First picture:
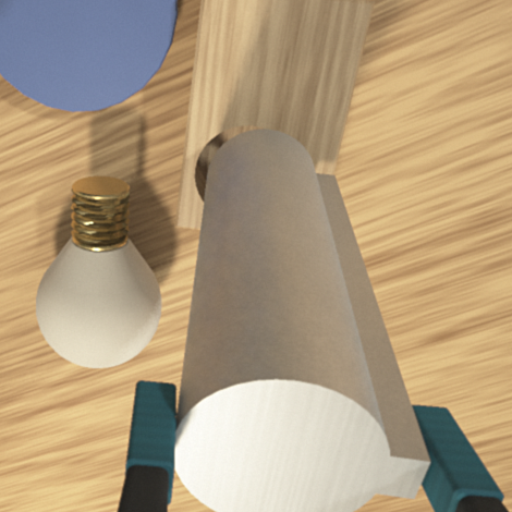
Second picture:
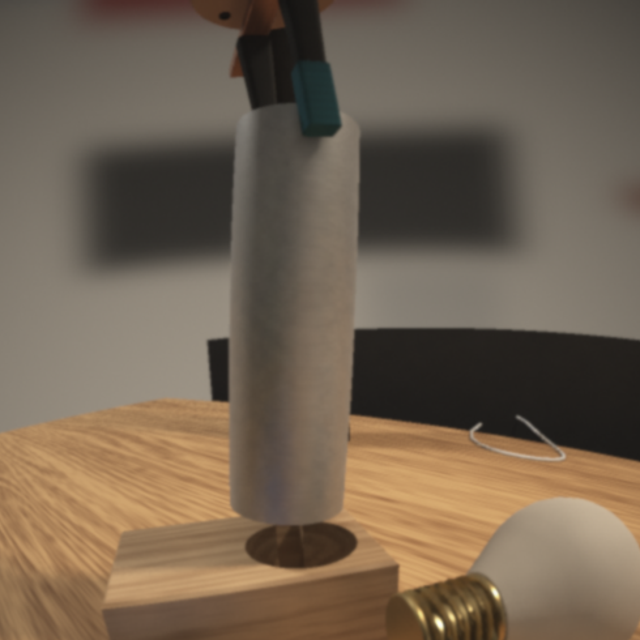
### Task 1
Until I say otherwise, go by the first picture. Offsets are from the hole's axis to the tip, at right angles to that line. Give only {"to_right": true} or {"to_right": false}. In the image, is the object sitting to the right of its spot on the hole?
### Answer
{"to_right": true}

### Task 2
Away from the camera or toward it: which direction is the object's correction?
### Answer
Away from the camera.

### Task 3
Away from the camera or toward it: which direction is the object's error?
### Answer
Toward the camera.

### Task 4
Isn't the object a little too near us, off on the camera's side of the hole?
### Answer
Yes

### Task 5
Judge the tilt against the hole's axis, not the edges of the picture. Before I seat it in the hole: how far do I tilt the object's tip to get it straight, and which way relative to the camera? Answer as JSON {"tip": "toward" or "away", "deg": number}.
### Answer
{"tip": "away", "deg": 4}

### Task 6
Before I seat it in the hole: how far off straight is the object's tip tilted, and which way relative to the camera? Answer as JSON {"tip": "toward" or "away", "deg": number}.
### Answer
{"tip": "toward", "deg": 4}

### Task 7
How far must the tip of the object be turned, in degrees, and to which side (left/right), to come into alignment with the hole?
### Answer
3 degrees, left
